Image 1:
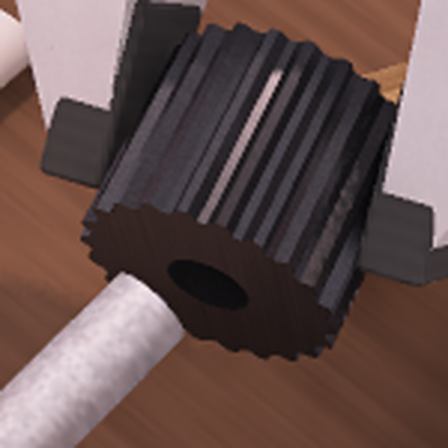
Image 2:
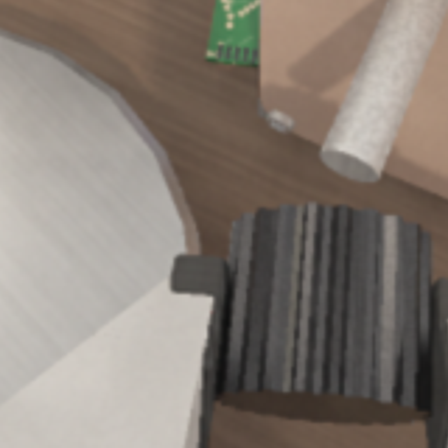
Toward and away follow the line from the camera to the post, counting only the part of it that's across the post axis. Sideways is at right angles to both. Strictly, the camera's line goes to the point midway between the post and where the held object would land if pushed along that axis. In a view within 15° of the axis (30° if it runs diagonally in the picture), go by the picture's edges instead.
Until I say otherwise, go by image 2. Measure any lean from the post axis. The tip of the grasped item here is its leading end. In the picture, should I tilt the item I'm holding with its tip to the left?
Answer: No
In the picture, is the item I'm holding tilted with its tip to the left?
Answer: Yes
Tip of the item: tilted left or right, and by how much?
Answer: Left by 19.0°
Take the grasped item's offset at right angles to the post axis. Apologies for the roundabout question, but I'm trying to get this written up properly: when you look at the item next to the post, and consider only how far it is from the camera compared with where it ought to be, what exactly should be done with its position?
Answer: Move it closer to the camera
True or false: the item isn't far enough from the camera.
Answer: False
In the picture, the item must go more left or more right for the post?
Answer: More left
